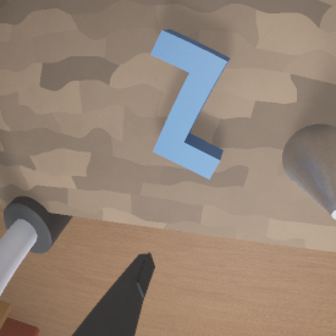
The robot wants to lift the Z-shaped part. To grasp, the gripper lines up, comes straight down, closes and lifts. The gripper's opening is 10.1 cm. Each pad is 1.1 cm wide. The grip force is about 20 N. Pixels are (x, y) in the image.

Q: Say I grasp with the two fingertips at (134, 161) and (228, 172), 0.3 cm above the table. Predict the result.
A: It slips out as the fingers close.
